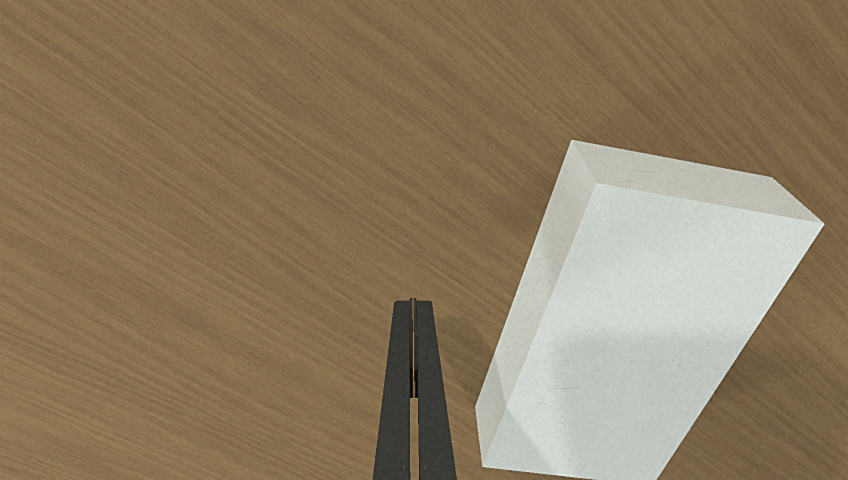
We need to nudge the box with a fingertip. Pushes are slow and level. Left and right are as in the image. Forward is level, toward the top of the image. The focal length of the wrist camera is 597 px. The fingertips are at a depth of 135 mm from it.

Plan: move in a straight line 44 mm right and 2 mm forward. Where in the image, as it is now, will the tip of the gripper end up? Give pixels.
(607, 303)

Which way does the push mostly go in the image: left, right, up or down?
right

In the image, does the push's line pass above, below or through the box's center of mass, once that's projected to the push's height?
Above it

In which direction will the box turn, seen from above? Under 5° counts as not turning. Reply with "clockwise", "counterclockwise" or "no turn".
clockwise
